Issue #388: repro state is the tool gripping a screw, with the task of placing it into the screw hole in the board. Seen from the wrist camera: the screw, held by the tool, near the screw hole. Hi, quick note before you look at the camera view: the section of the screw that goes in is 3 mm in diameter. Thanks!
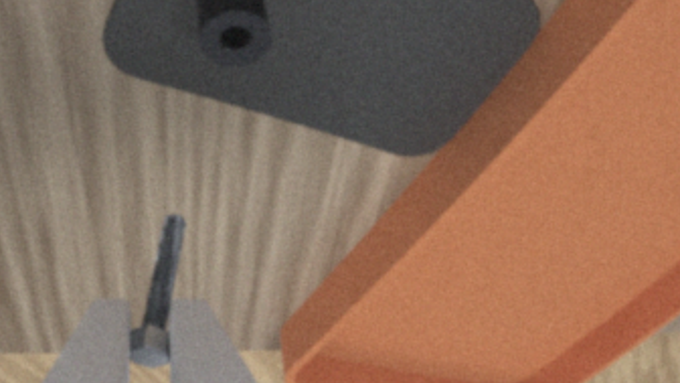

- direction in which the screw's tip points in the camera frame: [0.17, -0.80, 0.58]
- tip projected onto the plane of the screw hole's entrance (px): [171, 68]
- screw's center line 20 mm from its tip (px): [148, 354]

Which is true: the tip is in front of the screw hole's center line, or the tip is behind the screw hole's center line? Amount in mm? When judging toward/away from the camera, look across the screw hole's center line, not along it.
behind, 4.8 mm
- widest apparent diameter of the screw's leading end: 23 px
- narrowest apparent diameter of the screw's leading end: 14 px
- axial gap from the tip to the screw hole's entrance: 30.6 mm

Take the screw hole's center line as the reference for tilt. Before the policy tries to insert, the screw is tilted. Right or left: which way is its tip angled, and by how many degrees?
Right, 10.0 degrees

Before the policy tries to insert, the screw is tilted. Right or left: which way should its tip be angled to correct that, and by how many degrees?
Left, 10.0 degrees
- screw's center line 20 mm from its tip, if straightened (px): [178, 355]
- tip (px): [175, 220]
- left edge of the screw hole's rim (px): [221, 40]
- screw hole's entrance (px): [235, 39]
